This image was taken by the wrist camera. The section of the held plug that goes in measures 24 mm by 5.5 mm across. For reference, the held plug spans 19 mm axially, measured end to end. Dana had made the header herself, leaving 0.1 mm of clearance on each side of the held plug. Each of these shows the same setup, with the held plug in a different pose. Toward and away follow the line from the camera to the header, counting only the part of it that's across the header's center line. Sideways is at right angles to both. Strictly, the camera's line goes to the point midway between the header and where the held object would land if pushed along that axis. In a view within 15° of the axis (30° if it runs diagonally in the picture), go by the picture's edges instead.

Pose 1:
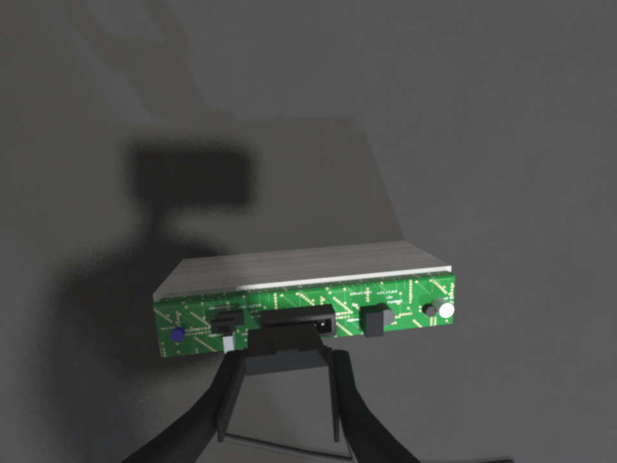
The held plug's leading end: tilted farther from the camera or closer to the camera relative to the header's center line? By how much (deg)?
2 deg farther
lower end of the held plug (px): [281, 333]
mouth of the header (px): [299, 329]
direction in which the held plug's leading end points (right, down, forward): [-0.18, -0.15, 0.97]
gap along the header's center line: 1.5 mm

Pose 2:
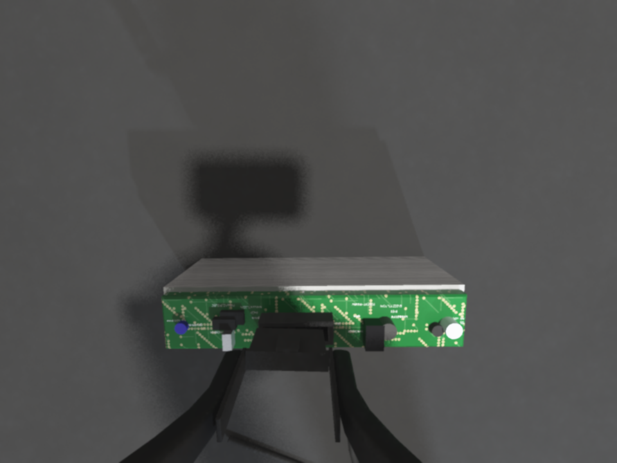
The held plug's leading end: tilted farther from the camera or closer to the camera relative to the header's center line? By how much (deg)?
4 deg farther
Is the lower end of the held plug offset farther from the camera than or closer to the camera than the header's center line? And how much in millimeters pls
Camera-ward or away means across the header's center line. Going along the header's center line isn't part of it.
0.0 mm
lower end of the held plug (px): [289, 335]
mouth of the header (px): [296, 334]
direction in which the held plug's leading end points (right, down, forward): [-0.02, -0.09, 1.00]
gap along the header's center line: 1.6 mm

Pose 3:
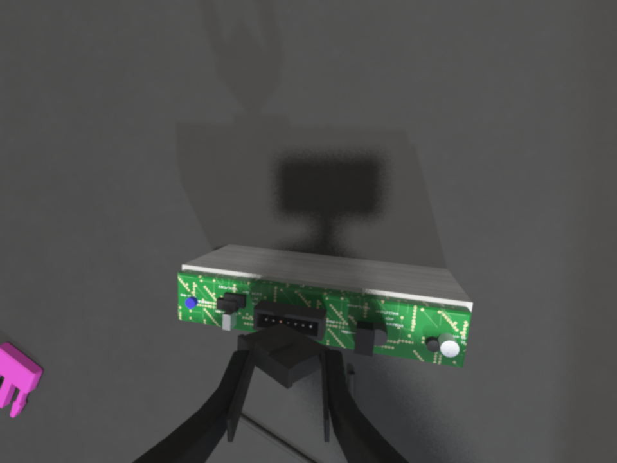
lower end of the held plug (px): [304, 342]
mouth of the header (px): [287, 324]
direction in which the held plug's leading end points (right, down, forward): [0.70, -0.05, 0.71]
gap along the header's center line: 9.5 mm

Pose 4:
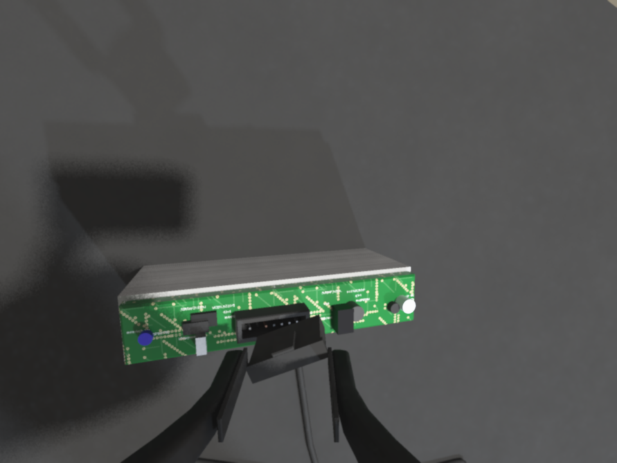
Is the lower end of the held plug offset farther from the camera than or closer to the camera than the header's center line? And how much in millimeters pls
2.1 mm farther
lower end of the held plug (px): [291, 331]
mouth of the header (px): [274, 326]
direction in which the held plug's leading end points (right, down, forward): [0.01, -0.19, 0.98]
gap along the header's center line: 5.2 mm

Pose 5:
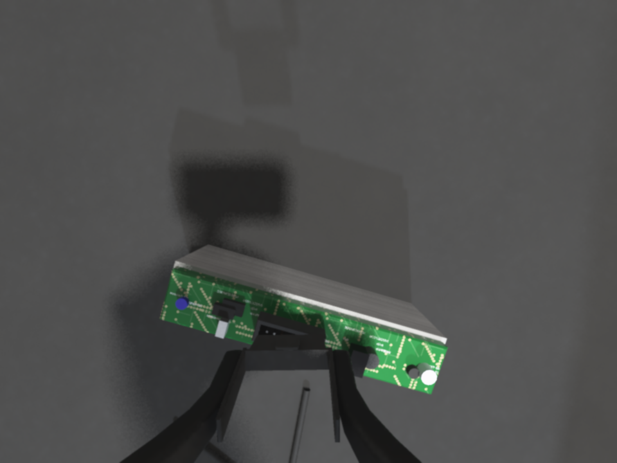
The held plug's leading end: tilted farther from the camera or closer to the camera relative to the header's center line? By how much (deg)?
9 deg farther
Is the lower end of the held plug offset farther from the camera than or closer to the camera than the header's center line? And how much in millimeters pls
2.9 mm closer
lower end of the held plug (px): [290, 342]
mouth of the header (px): [288, 339]
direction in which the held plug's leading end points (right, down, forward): [0.00, 0.06, 1.00]
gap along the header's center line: 8.2 mm

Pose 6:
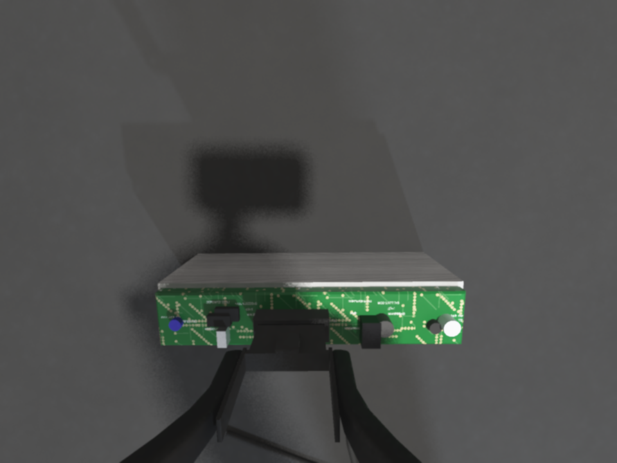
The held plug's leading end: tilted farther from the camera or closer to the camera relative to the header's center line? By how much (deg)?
0 deg
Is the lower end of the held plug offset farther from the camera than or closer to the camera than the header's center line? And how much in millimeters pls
0.0 mm
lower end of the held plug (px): [291, 331]
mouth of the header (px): [291, 331]
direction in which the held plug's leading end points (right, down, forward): [0.01, -0.19, 0.98]
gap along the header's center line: 0.2 mm

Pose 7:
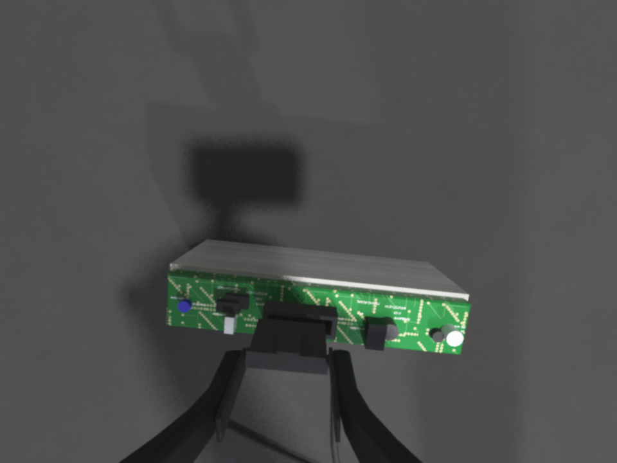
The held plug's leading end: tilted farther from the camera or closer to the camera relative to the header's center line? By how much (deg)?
6 deg closer
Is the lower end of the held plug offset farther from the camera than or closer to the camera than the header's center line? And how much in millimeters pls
0.0 mm
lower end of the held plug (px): [291, 327]
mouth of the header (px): [299, 324]
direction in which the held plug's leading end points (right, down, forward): [0.02, -0.29, 0.96]
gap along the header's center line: 2.7 mm
